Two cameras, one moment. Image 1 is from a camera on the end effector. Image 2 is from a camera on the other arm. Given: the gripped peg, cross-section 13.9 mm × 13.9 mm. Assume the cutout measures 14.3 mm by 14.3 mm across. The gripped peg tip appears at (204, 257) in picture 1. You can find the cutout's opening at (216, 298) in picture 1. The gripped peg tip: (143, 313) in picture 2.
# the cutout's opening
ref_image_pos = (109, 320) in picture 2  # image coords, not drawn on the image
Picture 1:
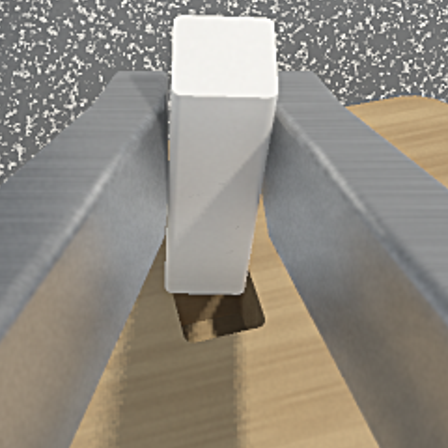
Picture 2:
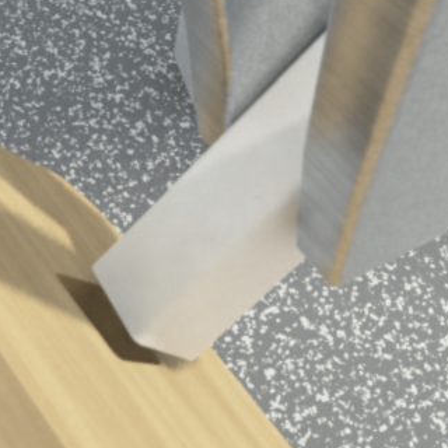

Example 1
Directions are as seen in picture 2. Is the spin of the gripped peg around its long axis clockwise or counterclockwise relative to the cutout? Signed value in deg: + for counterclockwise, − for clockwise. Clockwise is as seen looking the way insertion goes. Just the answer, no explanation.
-14.3
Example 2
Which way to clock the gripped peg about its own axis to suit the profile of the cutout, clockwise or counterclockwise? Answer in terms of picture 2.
Counterclockwise
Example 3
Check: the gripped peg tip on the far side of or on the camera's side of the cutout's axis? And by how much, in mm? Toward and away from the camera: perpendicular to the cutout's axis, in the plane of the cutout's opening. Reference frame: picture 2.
Far side, 6.9 mm
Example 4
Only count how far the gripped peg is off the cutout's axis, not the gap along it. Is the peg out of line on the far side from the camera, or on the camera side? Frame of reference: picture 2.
On the far side from the camera, 6.9 mm.
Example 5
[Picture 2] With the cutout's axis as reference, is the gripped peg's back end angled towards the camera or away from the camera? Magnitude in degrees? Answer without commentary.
Towards, 5.9 deg
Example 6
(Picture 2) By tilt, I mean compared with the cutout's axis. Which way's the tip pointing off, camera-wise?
Away from the camera.
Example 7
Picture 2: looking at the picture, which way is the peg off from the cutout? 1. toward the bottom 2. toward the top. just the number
1
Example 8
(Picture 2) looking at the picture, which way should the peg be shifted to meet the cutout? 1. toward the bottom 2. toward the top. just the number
2
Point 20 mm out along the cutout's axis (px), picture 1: (217, 231)
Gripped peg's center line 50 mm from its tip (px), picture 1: (221, 84)
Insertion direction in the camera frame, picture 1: [0.00, 0.72, 0.69]
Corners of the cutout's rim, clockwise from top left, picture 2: (52, 271), (101, 285), (163, 366), (118, 360)
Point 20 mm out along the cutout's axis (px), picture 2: (225, 212)
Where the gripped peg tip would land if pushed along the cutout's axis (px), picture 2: (131, 324)
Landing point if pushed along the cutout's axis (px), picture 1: (204, 264)
